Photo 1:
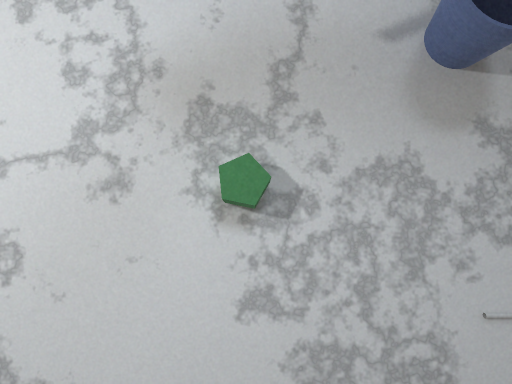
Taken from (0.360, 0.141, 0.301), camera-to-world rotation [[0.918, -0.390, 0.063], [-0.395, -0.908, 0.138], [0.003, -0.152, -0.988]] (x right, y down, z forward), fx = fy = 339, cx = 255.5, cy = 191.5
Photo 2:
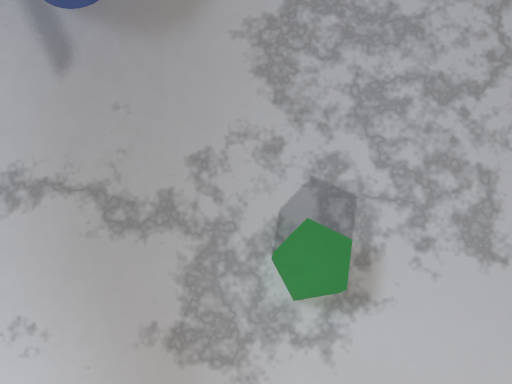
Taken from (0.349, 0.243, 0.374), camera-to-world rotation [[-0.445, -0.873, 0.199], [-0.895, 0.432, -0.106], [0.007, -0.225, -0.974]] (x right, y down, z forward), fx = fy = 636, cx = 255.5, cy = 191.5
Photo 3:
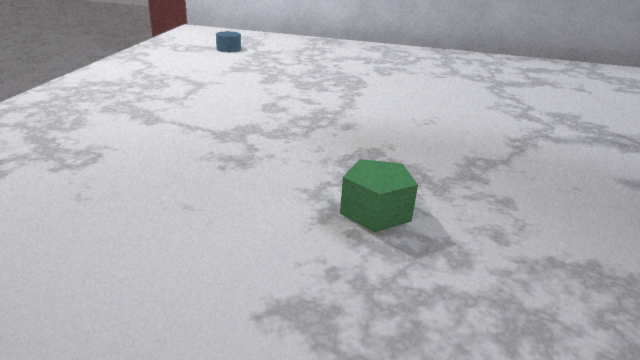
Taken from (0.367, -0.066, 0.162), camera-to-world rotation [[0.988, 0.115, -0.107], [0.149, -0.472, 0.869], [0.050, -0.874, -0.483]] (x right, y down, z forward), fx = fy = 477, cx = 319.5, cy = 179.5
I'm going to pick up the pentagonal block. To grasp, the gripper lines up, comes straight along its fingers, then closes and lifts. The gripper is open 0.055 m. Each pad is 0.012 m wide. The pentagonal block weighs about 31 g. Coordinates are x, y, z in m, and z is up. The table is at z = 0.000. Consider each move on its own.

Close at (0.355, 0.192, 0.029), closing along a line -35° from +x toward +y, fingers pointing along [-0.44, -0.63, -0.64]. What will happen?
A finger hits the pentagonal block on the way in.

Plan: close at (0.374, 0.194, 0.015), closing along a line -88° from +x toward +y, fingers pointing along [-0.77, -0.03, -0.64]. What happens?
It's held firmly, and lifts cleanly.

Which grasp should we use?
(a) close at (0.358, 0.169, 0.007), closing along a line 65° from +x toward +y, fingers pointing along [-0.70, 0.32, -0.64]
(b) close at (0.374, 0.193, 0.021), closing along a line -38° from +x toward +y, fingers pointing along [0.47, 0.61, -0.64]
(b)

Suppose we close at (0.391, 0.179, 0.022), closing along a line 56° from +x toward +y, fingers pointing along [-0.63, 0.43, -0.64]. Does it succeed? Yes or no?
No

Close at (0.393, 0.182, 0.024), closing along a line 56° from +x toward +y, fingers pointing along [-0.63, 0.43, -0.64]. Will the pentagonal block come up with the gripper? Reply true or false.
false

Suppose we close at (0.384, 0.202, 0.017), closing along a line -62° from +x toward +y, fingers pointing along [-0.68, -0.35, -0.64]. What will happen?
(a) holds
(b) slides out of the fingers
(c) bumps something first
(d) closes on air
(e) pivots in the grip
a

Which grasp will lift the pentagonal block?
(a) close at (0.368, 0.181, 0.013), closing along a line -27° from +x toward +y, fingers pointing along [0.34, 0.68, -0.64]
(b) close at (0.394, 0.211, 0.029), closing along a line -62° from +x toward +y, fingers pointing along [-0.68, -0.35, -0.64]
(a)

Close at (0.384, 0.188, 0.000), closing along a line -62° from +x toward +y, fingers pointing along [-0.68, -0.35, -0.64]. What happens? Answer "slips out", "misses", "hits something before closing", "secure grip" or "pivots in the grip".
hits something before closing
